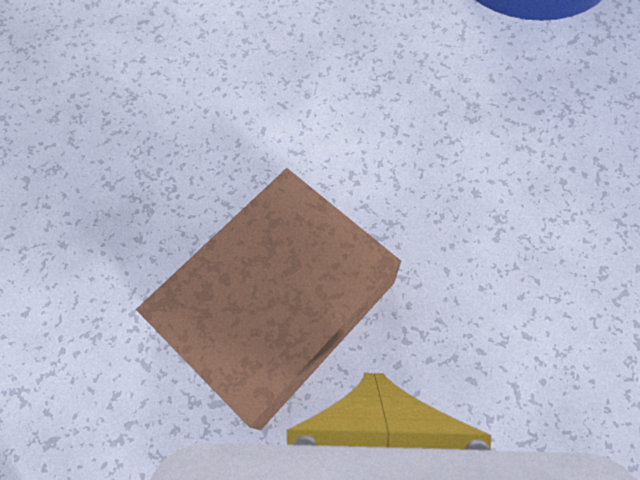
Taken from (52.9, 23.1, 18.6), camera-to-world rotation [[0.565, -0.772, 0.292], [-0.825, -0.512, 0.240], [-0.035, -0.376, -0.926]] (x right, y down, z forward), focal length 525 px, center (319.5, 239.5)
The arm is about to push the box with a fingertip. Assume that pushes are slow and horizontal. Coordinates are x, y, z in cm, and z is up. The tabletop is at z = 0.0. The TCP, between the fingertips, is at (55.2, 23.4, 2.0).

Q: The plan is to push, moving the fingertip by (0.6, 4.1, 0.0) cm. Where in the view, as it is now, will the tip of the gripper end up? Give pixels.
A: (276, 294)

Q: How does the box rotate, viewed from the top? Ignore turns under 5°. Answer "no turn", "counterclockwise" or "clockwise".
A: no turn

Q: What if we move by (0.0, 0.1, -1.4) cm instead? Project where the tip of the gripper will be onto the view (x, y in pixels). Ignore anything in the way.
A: (369, 385)
